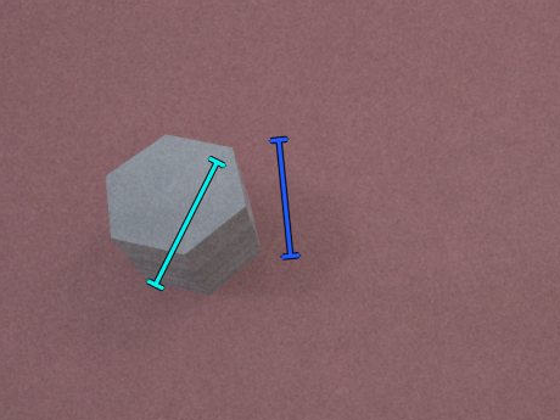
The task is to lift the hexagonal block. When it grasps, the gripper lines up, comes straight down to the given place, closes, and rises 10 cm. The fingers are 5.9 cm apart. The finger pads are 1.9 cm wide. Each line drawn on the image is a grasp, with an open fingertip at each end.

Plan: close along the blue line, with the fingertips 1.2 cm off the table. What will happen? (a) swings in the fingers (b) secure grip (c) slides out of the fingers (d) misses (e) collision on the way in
d
